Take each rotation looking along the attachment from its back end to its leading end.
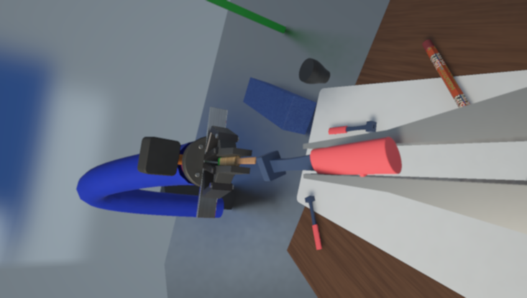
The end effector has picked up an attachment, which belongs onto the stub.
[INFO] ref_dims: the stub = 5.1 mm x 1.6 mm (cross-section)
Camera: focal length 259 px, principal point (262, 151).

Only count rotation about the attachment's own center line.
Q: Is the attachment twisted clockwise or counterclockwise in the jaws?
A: counterclockwise
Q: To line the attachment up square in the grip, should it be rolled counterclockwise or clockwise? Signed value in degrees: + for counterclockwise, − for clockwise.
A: -21
